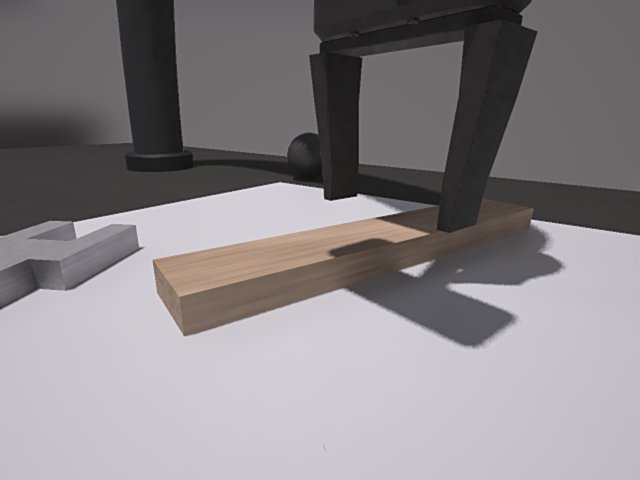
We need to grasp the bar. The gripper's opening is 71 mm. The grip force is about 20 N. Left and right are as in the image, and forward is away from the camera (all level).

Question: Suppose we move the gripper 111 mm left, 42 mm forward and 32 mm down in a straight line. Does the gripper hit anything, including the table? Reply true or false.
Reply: true
